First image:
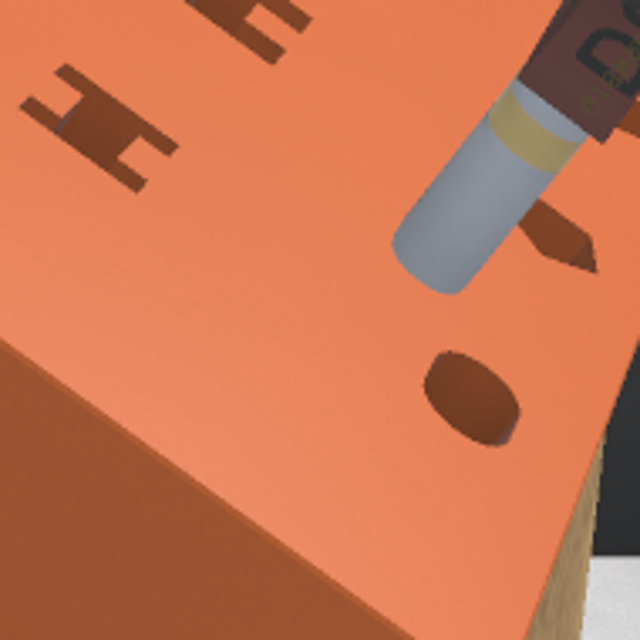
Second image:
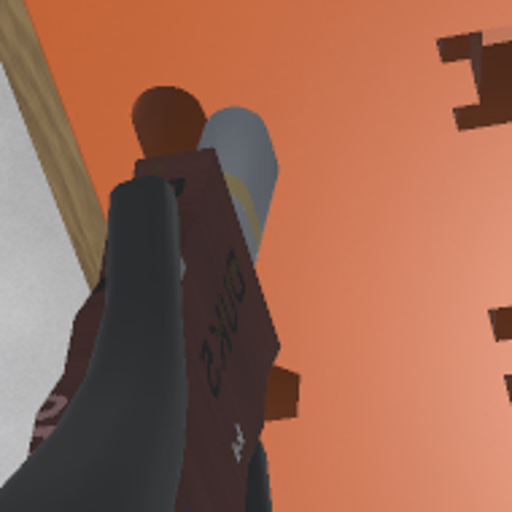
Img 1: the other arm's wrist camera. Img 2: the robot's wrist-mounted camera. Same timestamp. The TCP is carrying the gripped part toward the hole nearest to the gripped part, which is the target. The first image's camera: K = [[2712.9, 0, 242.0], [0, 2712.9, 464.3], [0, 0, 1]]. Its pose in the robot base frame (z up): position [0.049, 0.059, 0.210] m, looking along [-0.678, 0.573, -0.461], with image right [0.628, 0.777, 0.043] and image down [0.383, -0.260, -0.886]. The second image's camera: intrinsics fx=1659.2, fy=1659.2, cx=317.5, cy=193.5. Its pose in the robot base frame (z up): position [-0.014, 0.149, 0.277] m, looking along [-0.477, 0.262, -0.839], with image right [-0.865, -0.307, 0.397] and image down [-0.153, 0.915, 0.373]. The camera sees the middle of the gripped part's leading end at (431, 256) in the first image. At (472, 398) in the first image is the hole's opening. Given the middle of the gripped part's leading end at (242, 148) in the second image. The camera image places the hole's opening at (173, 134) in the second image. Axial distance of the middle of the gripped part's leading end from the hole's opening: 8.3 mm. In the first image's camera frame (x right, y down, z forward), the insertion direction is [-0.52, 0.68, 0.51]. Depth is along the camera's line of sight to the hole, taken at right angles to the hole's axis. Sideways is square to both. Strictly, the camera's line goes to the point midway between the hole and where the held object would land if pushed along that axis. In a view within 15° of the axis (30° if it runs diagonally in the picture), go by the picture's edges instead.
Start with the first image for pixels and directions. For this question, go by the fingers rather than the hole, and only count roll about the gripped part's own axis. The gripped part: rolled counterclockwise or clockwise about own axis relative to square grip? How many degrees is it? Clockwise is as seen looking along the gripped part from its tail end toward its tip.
0°
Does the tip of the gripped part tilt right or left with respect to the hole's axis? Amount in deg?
left, 1°
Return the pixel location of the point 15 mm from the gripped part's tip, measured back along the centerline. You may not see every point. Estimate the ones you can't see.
(549, 108)
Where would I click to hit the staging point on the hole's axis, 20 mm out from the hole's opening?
(624, 210)
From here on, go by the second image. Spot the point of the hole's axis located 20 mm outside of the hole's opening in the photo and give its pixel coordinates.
(138, 235)
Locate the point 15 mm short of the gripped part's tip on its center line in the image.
(218, 230)
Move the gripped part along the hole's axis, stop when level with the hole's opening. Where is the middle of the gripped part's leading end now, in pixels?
(253, 109)
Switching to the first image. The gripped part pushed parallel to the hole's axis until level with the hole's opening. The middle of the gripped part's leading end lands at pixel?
(371, 333)
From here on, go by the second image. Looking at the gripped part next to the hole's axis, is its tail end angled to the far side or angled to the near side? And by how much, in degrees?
far side, 1°
